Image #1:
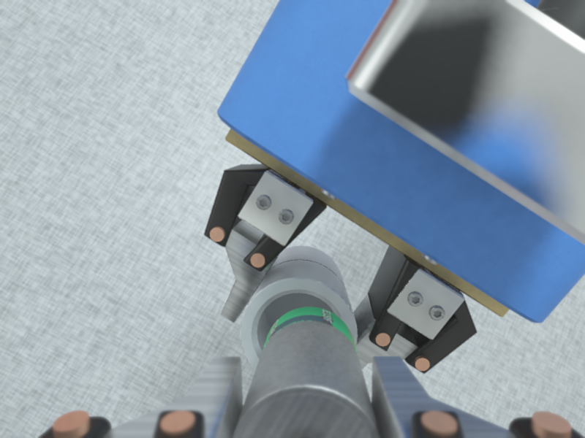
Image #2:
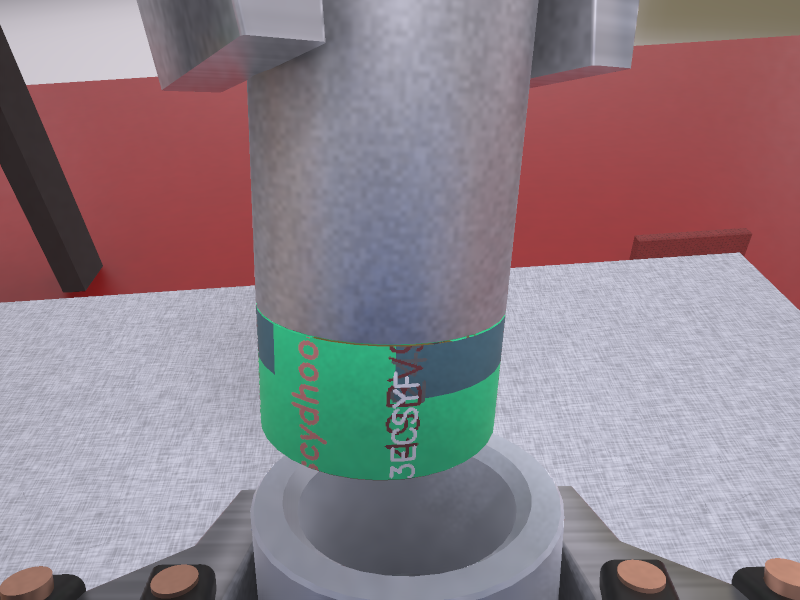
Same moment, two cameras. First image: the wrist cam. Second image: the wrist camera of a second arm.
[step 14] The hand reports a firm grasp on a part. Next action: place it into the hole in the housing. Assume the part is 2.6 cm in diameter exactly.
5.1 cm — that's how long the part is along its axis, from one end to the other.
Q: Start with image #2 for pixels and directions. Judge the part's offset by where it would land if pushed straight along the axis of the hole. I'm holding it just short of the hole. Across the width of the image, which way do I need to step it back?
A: To the right.
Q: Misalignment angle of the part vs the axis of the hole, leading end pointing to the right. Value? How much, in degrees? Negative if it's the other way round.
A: -3
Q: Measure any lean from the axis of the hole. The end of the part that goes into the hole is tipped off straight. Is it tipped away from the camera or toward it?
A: away
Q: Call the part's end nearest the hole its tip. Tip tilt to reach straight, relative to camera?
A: 3° toward the camera.
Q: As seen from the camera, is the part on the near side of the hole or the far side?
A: near
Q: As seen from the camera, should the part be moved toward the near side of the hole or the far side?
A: far
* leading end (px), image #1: (310, 350)
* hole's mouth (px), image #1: (298, 335)
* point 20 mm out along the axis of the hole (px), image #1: (296, 365)
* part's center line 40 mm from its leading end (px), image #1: (307, 428)
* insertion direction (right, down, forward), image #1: [0.04, -0.12, 0.99]
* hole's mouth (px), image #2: (406, 486)
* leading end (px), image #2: (378, 412)
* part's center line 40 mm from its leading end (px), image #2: (391, 24)
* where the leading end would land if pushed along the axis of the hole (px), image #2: (380, 496)
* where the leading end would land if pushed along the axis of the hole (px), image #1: (309, 335)
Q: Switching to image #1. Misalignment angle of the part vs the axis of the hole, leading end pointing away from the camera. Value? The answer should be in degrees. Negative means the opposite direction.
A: 4
